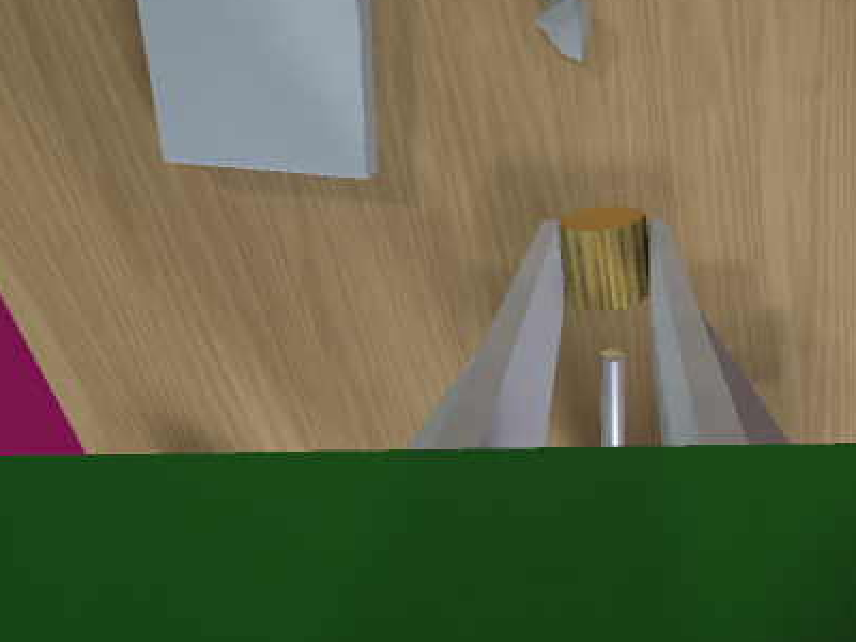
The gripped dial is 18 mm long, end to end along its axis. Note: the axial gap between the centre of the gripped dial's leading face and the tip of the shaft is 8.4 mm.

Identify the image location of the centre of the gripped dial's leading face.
[609, 293]
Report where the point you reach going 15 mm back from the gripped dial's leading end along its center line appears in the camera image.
[602, 231]
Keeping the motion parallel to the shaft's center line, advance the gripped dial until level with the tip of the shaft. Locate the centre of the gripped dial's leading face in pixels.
[610, 326]
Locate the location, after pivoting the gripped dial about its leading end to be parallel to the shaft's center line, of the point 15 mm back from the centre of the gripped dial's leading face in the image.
[609, 231]
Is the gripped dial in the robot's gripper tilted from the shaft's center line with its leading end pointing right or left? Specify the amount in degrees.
right, 6°
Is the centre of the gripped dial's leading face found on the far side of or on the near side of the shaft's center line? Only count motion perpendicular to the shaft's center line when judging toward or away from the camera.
far side
